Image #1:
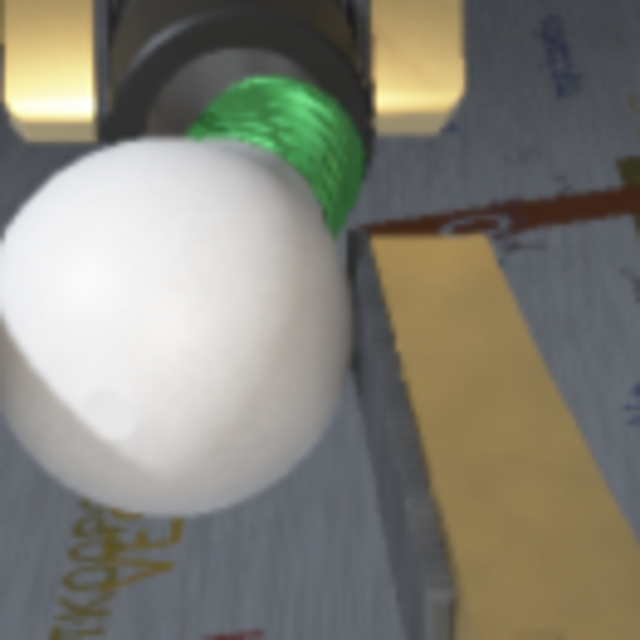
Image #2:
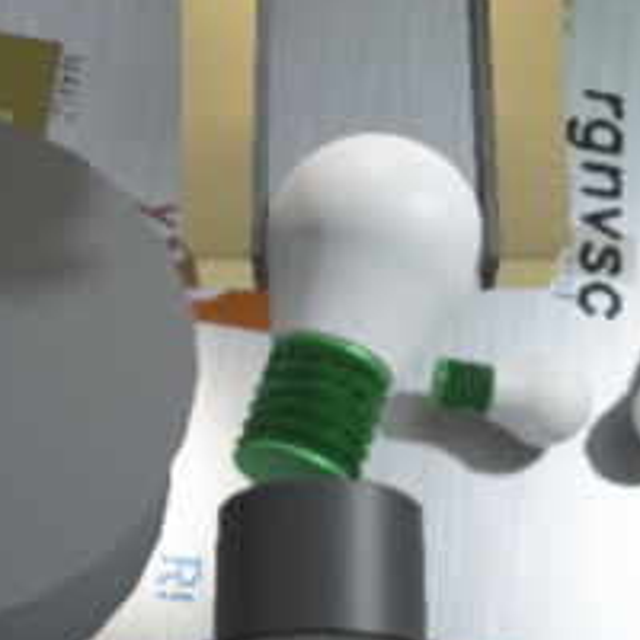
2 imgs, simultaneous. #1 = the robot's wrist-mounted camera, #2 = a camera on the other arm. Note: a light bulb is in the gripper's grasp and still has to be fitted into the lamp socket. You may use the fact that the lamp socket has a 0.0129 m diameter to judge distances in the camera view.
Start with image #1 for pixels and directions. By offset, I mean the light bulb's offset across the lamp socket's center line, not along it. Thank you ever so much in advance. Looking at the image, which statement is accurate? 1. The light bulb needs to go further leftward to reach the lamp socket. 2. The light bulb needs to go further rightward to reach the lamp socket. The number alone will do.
1

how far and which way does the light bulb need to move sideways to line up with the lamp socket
2.5 mm left

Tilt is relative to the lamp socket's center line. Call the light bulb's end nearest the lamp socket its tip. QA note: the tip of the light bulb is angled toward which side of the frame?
Right

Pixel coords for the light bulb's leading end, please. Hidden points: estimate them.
(280, 155)

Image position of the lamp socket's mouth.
(240, 138)

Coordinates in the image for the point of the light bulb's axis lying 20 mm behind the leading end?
(194, 284)

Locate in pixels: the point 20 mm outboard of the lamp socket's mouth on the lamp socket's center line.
(254, 260)

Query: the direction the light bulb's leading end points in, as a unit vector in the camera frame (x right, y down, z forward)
[0.30, -0.31, 0.90]

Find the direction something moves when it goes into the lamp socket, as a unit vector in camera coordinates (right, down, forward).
[-0.01, -0.30, 0.95]

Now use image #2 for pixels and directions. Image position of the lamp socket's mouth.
(319, 510)

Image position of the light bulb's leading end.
(291, 479)

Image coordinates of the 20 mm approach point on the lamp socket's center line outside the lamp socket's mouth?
(319, 308)

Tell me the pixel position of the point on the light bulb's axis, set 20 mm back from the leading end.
(358, 292)

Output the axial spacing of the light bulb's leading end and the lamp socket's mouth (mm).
3.0 mm

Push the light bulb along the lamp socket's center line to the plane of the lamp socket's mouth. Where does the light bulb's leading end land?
(291, 511)

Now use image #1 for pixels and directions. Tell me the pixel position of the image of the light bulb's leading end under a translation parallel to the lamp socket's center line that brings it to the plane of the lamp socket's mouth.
(278, 139)

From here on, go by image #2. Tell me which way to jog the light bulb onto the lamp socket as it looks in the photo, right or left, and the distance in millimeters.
Right, 2.5 millimeters

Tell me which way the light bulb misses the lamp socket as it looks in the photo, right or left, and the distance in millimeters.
Left, 2.5 millimeters
